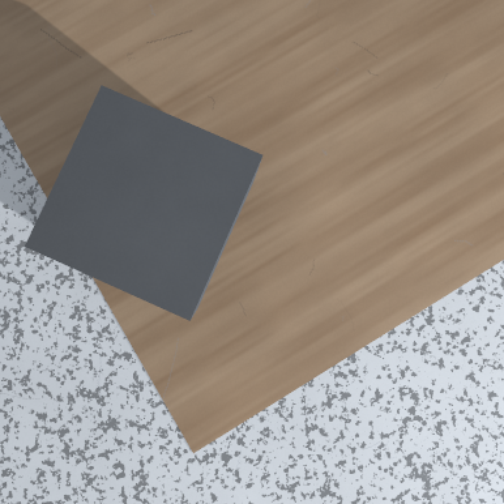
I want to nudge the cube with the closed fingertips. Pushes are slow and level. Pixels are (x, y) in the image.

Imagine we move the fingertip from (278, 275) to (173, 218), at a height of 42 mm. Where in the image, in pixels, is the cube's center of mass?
(155, 209)

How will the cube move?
It slides along with almost no turn.
